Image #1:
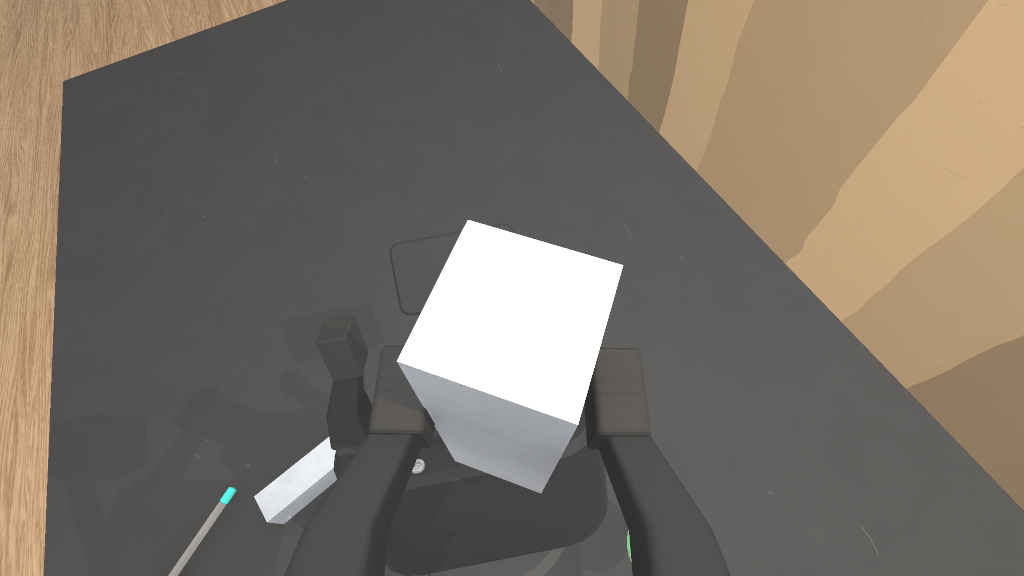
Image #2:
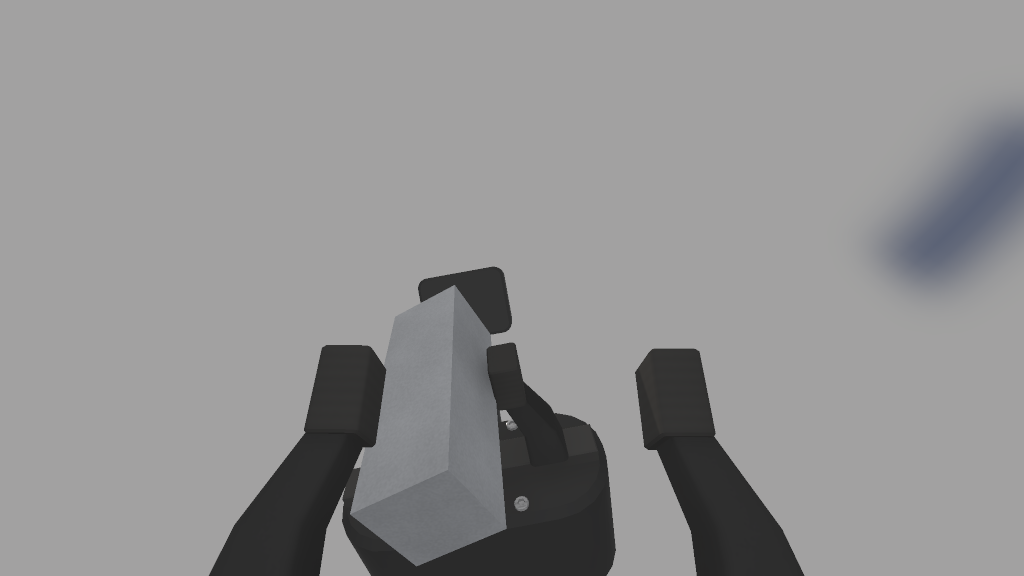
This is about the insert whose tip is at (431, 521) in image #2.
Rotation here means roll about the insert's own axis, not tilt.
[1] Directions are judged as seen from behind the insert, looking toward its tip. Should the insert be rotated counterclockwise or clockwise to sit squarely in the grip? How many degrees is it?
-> Counterclockwise, 19°

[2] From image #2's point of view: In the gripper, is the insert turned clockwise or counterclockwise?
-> Counterclockwise

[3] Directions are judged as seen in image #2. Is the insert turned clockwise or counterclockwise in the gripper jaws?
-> Counterclockwise

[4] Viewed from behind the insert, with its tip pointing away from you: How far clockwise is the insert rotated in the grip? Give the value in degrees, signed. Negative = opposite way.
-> +19
